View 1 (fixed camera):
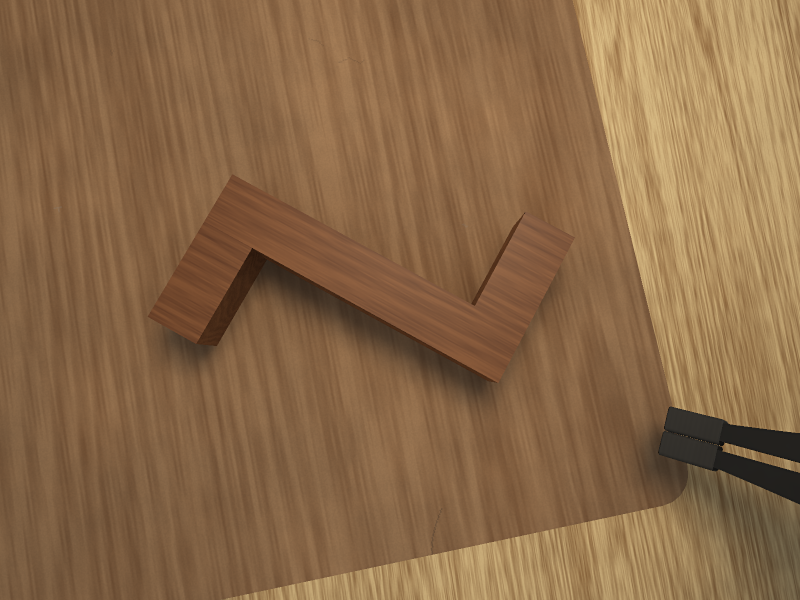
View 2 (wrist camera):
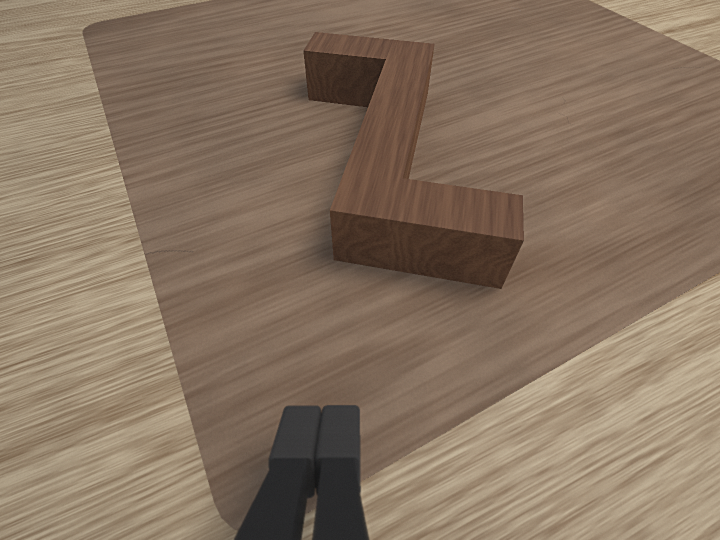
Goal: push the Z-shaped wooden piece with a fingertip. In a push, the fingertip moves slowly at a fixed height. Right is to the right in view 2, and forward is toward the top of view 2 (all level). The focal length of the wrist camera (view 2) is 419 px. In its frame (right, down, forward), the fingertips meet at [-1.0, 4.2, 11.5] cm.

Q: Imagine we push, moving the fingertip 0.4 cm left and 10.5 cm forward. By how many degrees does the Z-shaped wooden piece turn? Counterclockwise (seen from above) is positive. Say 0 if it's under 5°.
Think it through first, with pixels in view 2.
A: The push goes from [322, 423] to [327, 174].
In view 2, it goes mostly up.
The center of mass is at [391, 136]. Projected to the push's height, it's at [392, 124].
The push's line passes left of the center of mass.
Pushing up, left of the center of mass, turns it clockwise.
Answer: -7

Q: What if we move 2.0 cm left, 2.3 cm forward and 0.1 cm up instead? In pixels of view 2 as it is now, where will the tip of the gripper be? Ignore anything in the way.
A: [261, 347]

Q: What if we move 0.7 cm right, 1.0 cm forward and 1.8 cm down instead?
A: [348, 409]

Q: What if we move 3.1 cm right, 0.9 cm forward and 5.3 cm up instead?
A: [470, 282]
